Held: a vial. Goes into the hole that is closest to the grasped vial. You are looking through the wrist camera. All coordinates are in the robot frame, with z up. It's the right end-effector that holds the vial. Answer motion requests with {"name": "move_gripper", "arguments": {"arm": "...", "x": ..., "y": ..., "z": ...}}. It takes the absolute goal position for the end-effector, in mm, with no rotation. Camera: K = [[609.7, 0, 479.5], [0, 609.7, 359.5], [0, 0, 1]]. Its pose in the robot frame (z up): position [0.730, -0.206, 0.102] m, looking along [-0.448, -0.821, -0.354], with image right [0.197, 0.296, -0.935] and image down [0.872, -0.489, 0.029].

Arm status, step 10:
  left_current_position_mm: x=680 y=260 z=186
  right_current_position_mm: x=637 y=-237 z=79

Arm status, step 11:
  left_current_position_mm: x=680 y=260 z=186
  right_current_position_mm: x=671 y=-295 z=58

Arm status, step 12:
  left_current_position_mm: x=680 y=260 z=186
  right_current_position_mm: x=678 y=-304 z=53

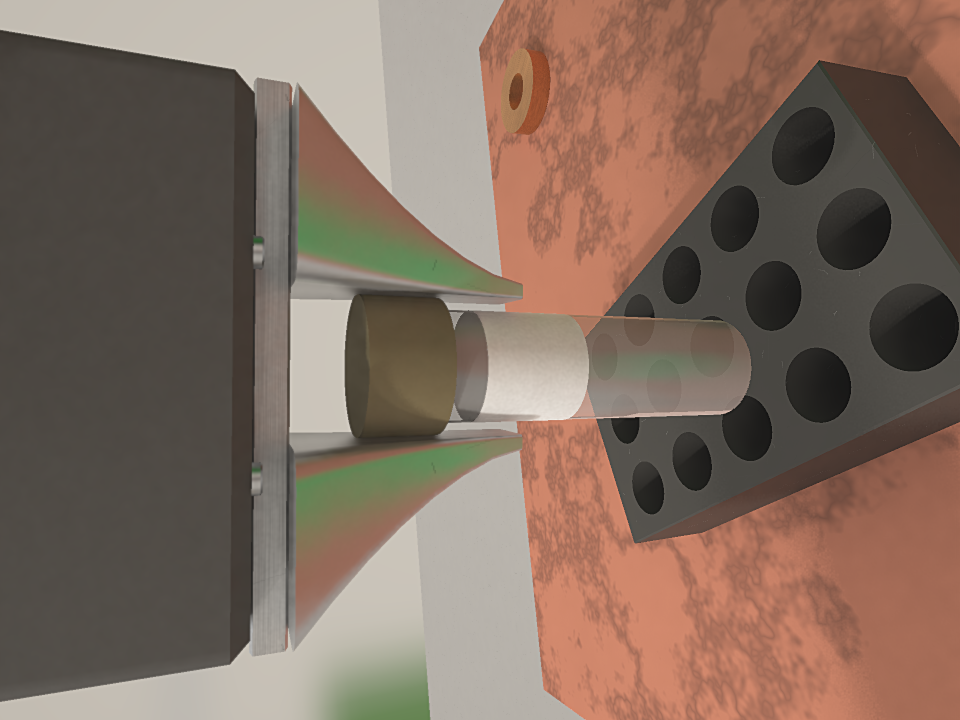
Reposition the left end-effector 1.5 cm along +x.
{"name": "move_gripper", "arguments": {"arm": "left", "x": 695, "y": 260, "z": 186}}
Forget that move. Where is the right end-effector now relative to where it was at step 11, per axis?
x=7 y=-9 z=-5
